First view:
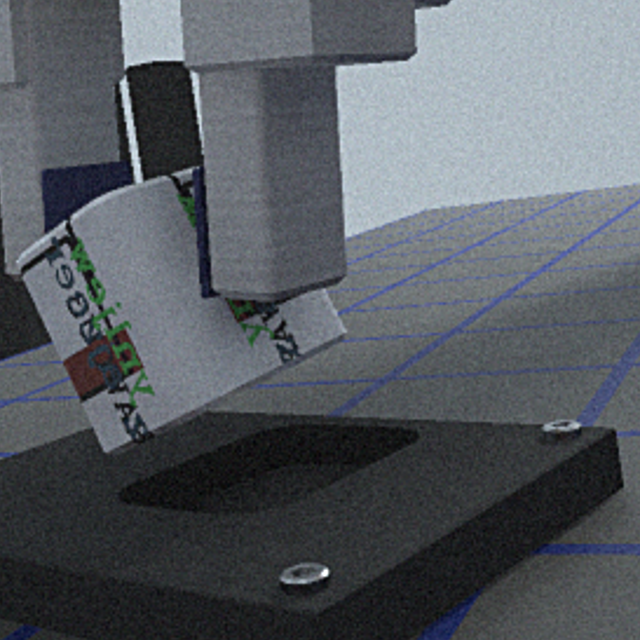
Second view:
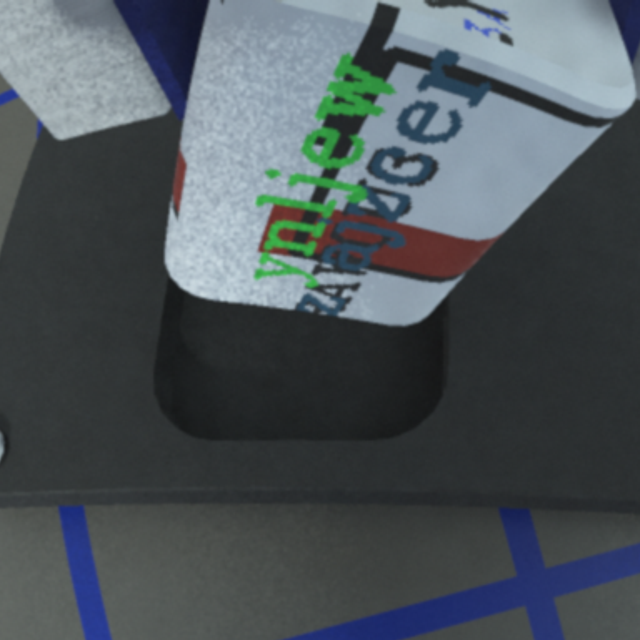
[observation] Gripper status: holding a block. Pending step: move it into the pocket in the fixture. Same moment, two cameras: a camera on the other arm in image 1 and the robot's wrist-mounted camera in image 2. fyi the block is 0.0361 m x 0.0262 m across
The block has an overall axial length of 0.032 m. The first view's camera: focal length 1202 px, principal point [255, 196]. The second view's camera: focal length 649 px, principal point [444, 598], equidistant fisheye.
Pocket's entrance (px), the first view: [271, 463]
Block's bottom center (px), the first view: [232, 396]
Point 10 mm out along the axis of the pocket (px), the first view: [261, 398]
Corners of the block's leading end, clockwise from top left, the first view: [104, 461], [251, 385], [353, 335], [207, 410]
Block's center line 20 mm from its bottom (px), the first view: [173, 276]
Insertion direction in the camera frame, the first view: [0.15, 0.99, 0.03]
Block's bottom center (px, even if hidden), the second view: [313, 173]
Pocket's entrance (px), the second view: [306, 265]
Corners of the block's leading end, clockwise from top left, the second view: [224, 59], [422, 102], [424, 328], [168, 291]
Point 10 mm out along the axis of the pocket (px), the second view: [296, 217]
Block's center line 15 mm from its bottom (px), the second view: [362, 70]
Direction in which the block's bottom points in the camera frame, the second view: [-0.43, 0.10, 0.90]
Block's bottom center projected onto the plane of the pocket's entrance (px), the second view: [321, 232]
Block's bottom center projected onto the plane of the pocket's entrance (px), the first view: [243, 472]

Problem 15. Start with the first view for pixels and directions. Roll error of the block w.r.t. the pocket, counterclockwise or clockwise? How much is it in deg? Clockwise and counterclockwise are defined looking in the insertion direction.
0.8° counterclockwise

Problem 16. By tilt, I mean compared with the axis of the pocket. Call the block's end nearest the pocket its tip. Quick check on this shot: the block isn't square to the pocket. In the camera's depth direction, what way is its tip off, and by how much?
Toward the camera, 10.3°

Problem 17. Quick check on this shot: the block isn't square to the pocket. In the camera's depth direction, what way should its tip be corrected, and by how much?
Away from the camera, 10.3°

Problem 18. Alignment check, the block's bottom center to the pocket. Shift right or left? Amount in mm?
4.3 mm right

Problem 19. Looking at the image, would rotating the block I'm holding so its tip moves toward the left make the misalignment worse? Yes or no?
No

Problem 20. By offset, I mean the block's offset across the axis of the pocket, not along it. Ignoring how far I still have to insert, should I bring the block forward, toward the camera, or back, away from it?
I should bring it back.
